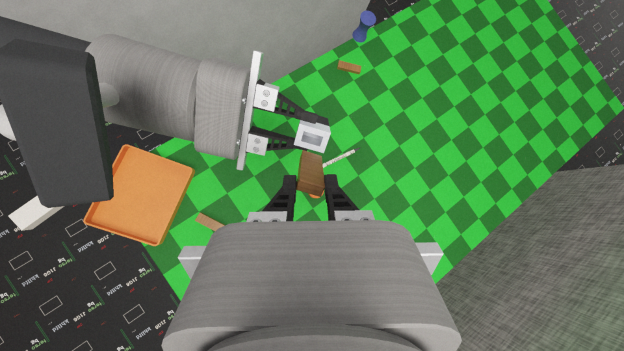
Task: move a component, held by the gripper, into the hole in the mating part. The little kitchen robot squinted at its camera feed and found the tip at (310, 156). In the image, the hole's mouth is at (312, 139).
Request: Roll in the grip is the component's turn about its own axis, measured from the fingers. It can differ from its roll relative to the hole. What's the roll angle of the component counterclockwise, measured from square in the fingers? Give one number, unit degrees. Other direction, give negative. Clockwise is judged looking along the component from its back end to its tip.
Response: -19
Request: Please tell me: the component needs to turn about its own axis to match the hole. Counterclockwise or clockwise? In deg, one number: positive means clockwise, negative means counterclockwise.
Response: -2
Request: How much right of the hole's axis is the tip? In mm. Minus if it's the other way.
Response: -0.4
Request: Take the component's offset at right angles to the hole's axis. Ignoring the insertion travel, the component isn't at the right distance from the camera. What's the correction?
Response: Bring it closer to the camera.
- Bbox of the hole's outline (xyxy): [300, 131, 323, 146]
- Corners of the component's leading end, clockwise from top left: (303, 150), (320, 156), (317, 163), (300, 157)
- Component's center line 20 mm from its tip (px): (310, 167)
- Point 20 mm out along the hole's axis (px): (311, 147)
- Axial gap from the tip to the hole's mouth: 19.7 mm
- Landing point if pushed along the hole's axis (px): (311, 147)
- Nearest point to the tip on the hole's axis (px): (311, 147)
